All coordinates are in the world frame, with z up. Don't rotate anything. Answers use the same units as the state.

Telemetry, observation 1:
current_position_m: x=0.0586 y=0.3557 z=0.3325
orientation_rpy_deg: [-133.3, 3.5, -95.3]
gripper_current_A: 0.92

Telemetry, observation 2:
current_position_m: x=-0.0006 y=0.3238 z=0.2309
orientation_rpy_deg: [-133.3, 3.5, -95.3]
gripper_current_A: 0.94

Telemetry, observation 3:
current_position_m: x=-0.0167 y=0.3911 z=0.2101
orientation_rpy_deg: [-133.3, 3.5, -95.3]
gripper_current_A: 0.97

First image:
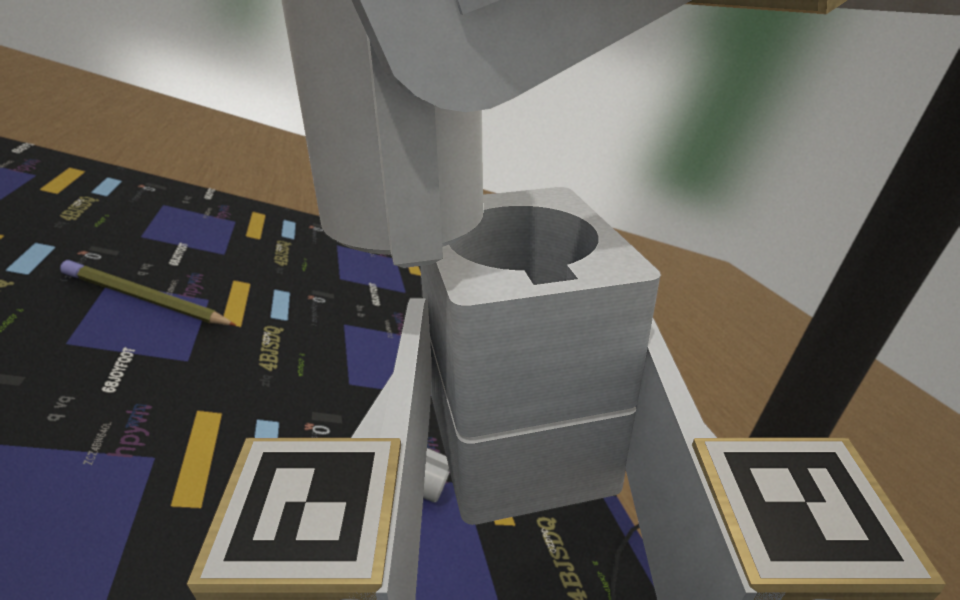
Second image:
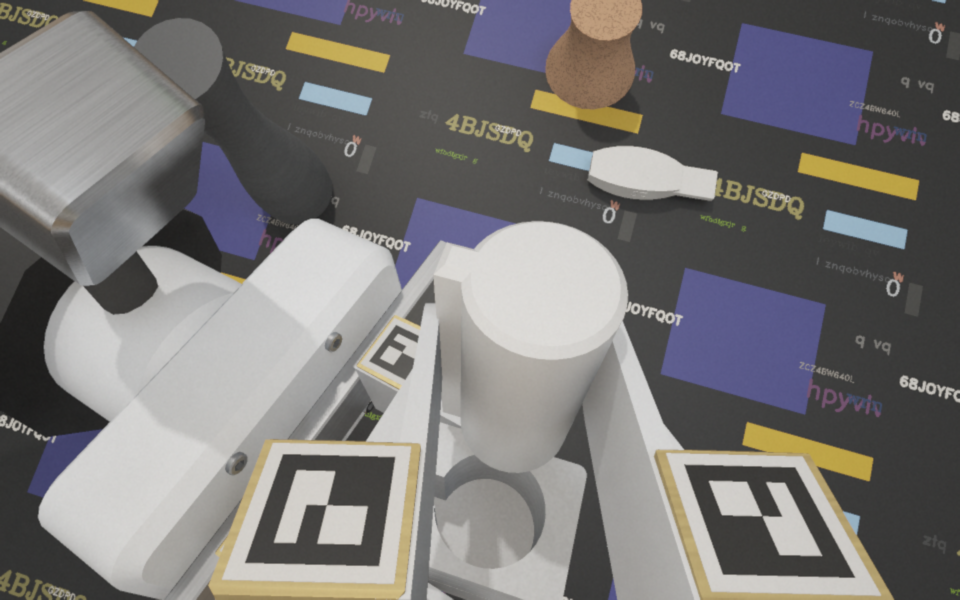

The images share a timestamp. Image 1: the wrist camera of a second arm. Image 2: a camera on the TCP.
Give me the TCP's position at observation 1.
x=0.0586 y=0.3557 z=0.3325
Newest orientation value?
[-133.3, 3.5, -95.3]
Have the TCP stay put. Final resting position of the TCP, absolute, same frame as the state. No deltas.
x=-0.0167 y=0.3911 z=0.2101
